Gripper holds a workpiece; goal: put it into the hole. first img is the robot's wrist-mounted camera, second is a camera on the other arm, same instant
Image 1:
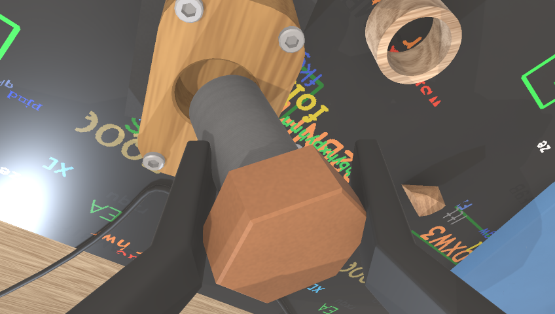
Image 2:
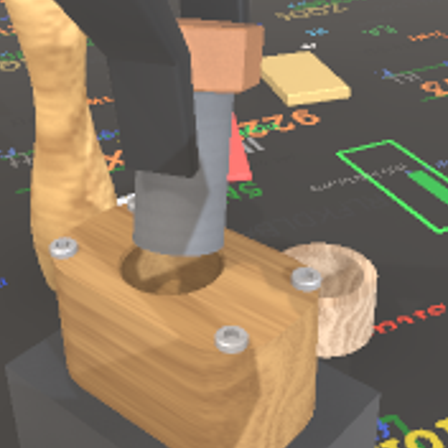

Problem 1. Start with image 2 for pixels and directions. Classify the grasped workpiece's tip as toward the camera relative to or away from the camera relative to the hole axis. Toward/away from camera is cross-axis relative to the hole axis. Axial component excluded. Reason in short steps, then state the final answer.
Image 2: tip at (178,240), hole at (171,262)
Image 1: tip at (227,108), hole at (217,97)
Let g be the gap along the axis, d the offset away from image 2's camera, and s the offset to the right in image 2
s ≈ 1.7 mm
In image 2 it looks 4.5 mm out along the axis: 0.82 g + 0.57 d = 4.5
In image 1 it looks 2.6 mm across the axis (right is positive): 0.85 d + 0.52 s = 2.6
Solving: g = 4.1 mm, d = 2.0 mm
Answer: Away

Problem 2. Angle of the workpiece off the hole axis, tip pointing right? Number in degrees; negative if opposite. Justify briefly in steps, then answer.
Tip at (178,240)
30 mm back along its center line: (186,101)
If it were straight, that would be at (171,113)
The difference has a component of 16.1 px right
At about 4.97 px/mm, that's 16.1 / 4.97 = 3.2 mm
Its tail end leans asin(3.2 / 30) = 6° that way, so its tip points left
Answer: -6

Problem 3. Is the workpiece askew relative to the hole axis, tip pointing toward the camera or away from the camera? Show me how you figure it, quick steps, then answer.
If it were straight, the workpiece would be seen about 57° from end-on
It's seen about 72° from end-on
Its tail end leans 72 - 57 = 15° away from the camera, so its tip points toward the camera
Answer: Toward

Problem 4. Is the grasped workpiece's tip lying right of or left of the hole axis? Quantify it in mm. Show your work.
Tip at (178,240), hole at (171,262)
Gap along the axis ≈ 4.0 mm
Pushed straight in, it lands at (179,256)
Its miss has a component of 7.7 px right
Scale that way ≈ 4.66 px/mm
Offset = 7.7 / 4.66 = 1.7 mm
Answer: Right, 1.7 mm

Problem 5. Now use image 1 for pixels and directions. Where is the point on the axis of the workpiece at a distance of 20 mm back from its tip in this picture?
(252,159)

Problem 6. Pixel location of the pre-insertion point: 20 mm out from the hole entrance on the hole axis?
(215,149)

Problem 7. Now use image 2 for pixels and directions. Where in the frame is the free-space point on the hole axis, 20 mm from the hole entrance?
(166,180)

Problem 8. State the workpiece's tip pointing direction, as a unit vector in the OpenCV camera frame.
[-0.06, 0.97, 0.22]

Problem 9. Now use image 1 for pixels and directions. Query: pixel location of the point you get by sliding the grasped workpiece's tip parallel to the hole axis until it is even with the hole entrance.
(227,99)
